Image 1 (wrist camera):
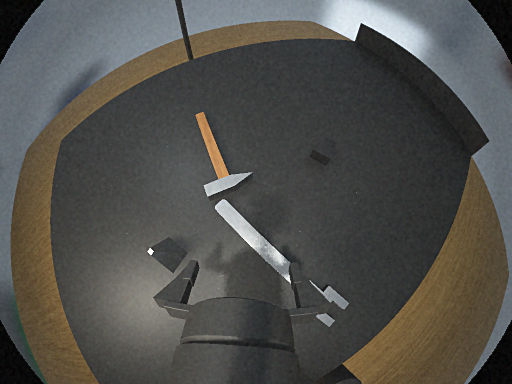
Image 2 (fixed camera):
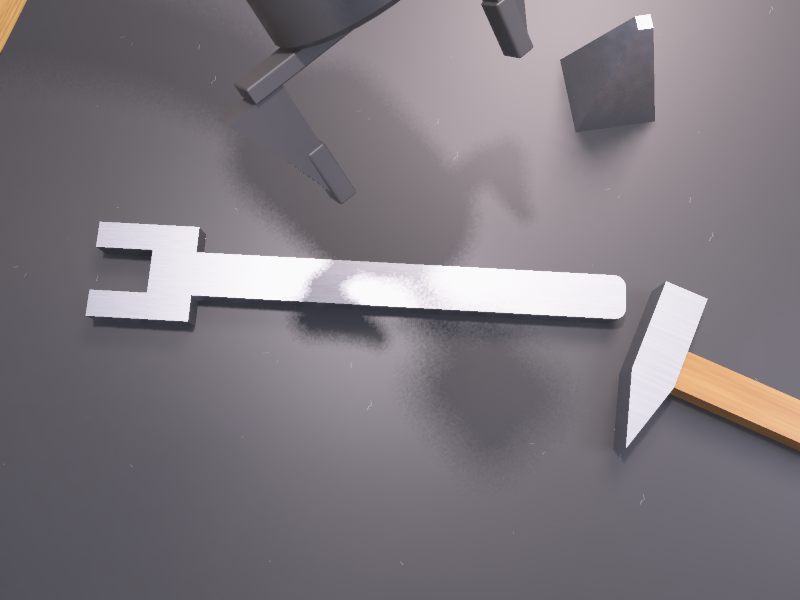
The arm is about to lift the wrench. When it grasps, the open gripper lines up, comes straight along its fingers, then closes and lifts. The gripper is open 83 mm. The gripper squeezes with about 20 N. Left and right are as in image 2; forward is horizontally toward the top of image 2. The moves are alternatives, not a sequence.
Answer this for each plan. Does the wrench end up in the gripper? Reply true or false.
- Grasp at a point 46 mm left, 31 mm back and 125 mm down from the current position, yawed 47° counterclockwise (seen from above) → true
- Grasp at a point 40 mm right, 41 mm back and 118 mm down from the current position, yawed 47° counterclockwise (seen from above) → false
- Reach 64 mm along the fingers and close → false
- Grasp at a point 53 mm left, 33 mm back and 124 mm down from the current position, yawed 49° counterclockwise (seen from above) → true
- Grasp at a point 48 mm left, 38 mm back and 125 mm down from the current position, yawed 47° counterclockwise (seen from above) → true
